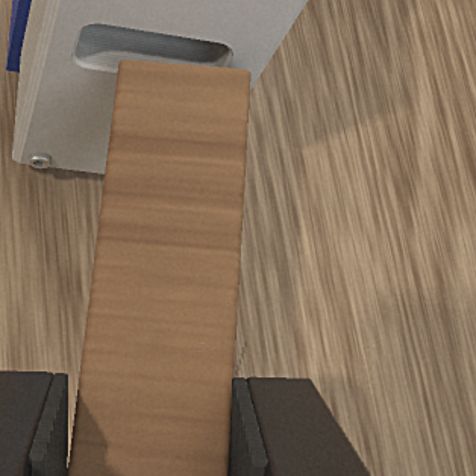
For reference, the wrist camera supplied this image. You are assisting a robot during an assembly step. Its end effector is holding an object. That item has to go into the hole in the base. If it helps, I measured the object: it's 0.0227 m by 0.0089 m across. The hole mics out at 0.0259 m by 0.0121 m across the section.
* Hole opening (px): [151, 56]
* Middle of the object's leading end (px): [183, 79]
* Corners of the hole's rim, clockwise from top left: [84, 23], [234, 47], [212, 85], [72, 64]
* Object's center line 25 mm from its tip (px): [172, 208]
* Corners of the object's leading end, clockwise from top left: [118, 59], [251, 69], [246, 98], [119, 88]
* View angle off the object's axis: 56°
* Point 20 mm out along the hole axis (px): [149, 157]
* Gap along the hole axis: 3.0 mm
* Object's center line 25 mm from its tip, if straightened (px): [183, 208]
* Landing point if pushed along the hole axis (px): [183, 64]
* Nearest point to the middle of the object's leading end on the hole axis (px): [151, 70]

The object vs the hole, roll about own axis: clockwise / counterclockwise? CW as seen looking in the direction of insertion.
Counterclockwise

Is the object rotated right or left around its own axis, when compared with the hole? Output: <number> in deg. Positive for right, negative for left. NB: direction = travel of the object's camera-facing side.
-14

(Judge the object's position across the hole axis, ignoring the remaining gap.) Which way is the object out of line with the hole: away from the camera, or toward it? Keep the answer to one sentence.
It is out of line away from the camera.

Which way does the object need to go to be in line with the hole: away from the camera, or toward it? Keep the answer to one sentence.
It needs to go toward the camera.

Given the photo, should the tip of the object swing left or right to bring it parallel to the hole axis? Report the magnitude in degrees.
4° left

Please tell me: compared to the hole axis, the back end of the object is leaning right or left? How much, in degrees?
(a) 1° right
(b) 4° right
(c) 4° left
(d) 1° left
c
